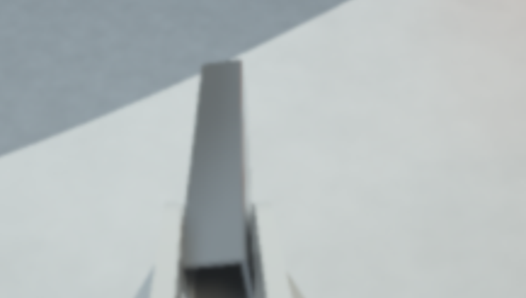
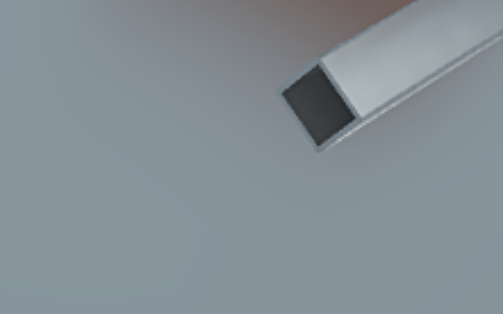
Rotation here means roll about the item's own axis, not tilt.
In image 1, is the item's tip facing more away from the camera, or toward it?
Away
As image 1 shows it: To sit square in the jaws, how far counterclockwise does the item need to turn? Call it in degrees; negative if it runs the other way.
-9
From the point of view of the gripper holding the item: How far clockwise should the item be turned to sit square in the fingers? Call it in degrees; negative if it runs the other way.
9
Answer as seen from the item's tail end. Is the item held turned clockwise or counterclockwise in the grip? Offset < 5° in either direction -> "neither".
Counterclockwise
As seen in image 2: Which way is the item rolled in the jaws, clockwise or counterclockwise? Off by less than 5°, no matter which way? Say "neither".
Clockwise
